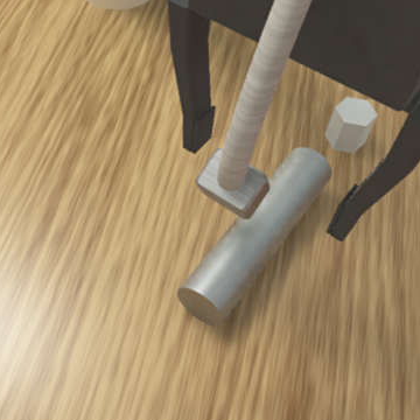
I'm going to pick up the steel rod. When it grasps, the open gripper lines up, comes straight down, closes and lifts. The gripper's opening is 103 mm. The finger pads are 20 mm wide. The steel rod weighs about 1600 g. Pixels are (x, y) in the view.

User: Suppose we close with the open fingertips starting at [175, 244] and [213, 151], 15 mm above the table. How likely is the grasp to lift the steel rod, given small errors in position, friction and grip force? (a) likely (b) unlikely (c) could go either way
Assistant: b
